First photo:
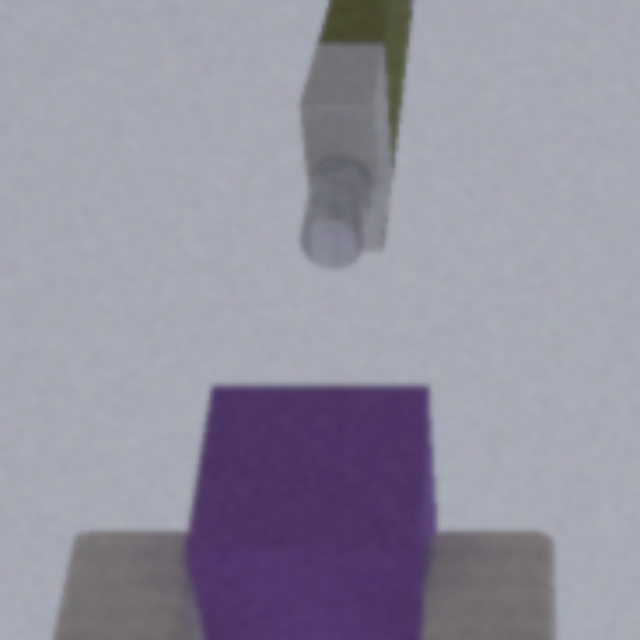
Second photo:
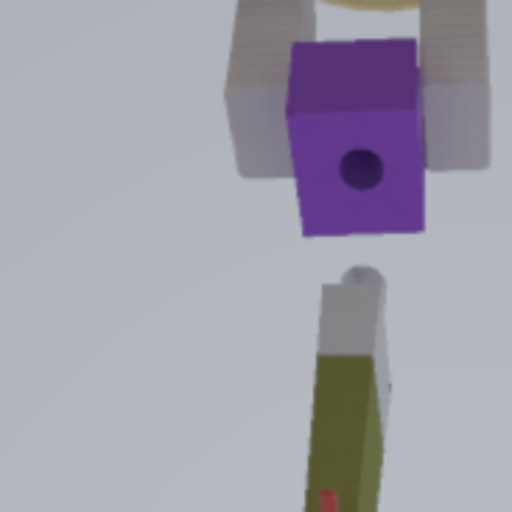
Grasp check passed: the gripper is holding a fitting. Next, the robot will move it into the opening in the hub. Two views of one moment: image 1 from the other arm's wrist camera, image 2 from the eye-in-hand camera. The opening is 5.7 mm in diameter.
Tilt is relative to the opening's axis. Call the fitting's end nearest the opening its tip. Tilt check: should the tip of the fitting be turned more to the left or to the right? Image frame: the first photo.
right
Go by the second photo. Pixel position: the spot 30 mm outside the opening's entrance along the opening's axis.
(354, 327)
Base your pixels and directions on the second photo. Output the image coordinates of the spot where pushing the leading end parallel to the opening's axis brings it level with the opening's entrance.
(368, 161)
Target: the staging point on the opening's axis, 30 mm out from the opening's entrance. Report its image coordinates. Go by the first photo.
(347, 207)
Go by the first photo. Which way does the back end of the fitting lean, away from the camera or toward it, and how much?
Away from the camera, 1.8 degrees.
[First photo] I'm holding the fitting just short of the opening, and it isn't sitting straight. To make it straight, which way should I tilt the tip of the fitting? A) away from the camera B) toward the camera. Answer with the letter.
A
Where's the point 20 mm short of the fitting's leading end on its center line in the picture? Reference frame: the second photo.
(351, 409)
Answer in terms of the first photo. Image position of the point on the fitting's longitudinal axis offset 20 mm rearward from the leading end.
(356, 109)
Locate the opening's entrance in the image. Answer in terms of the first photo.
(322, 459)
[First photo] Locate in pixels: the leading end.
(331, 244)
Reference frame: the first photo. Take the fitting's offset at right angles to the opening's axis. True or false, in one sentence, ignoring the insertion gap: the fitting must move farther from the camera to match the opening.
True, it must move farther from the camera.
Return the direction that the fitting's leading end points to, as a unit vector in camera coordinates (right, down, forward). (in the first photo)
[-0.06, 0.75, -0.65]
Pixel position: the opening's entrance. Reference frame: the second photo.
(361, 169)
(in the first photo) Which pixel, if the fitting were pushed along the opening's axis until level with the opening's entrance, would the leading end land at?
(308, 449)
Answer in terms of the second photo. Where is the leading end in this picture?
(363, 283)
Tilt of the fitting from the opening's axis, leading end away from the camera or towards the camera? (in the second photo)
towards
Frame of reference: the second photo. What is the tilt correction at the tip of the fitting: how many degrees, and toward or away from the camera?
2.5° away from the camera
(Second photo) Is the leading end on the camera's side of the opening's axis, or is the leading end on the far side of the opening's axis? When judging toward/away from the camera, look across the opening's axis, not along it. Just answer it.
camera's side
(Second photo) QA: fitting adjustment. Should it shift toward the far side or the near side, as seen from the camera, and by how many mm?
Far side, 1 mm
